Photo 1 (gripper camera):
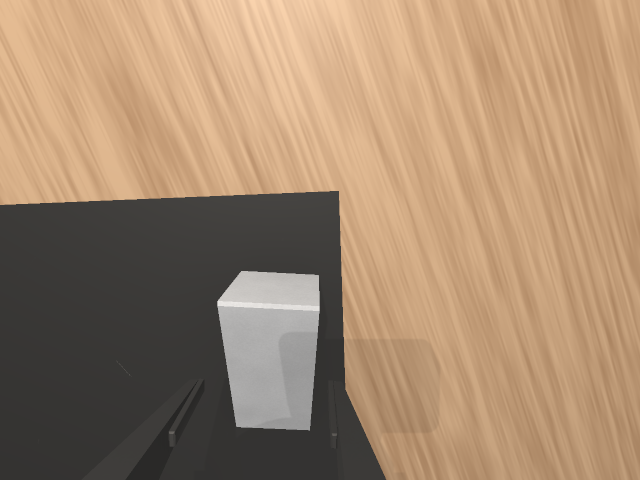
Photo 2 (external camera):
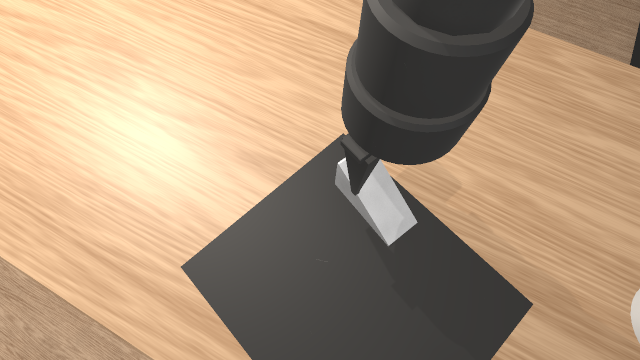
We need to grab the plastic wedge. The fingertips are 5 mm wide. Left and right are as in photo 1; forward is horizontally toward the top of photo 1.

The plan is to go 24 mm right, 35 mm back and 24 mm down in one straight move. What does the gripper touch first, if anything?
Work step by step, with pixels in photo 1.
Path of the gripper's tip: (266, 385) to (324, 426)
Height above the table: 52 mm to 28 mm
Nothing is in the way.
Answer: Nothing
